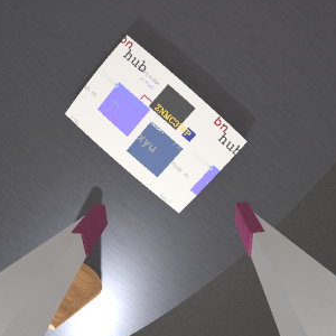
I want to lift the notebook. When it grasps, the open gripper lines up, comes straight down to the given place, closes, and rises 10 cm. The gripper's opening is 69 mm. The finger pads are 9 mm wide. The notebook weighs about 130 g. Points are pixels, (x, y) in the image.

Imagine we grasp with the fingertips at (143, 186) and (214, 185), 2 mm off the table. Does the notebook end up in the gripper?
No.
